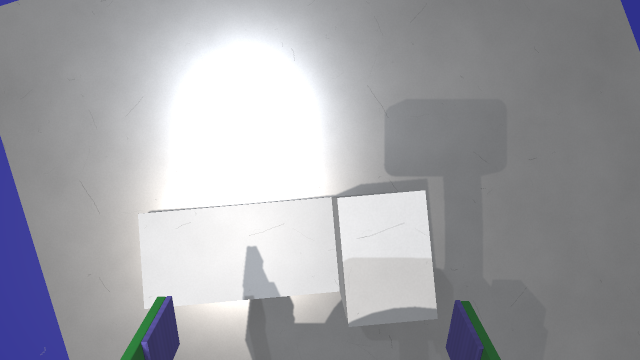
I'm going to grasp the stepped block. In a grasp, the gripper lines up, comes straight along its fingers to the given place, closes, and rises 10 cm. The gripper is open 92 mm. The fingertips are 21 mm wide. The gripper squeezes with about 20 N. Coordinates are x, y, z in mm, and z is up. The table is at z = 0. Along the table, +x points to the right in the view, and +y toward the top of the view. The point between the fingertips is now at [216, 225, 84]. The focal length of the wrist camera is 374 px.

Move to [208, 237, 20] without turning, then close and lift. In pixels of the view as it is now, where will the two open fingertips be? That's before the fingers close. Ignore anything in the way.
[207, 253] and [388, 256]

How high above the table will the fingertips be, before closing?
20 mm

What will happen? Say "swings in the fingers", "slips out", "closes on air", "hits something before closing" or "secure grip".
hits something before closing

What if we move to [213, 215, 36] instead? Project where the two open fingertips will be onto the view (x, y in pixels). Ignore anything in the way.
[208, 307] and [406, 310]
